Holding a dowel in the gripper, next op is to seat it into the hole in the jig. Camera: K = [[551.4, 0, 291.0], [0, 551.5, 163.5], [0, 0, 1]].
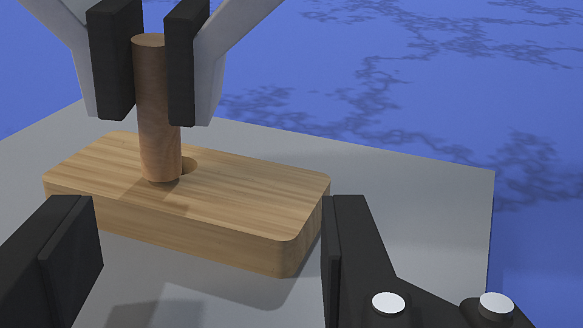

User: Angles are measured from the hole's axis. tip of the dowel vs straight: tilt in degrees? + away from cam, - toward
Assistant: +2°
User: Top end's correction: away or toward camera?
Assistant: away
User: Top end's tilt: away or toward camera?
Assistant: toward
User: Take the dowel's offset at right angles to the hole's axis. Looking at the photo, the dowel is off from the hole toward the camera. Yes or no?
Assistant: Yes
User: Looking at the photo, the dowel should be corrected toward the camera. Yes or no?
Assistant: No
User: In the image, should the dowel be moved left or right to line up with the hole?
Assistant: Right
